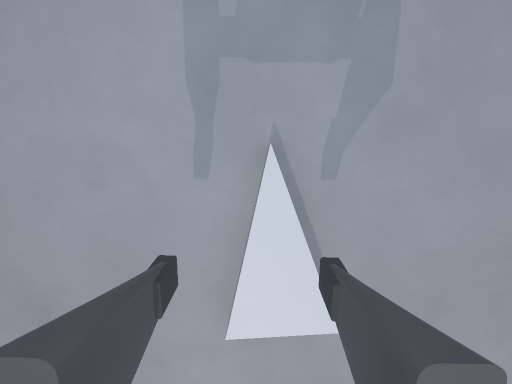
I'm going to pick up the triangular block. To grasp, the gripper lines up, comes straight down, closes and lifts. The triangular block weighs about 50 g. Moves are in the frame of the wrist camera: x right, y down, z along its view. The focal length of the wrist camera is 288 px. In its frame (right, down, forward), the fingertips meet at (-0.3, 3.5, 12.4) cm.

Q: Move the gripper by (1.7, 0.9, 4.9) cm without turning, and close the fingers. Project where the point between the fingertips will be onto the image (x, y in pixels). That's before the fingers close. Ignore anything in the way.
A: (278, 263)

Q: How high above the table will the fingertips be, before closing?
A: 0.2 cm

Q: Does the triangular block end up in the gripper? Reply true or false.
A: true

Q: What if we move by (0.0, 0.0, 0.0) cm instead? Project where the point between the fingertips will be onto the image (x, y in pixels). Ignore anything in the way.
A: (248, 271)

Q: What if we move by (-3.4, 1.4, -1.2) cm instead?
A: (159, 315)

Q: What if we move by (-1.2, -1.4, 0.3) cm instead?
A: (221, 238)

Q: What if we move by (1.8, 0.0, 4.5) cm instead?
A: (280, 250)

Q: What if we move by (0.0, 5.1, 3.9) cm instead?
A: (250, 343)

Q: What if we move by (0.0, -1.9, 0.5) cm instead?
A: (248, 226)

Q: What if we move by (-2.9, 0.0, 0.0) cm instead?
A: (180, 271)
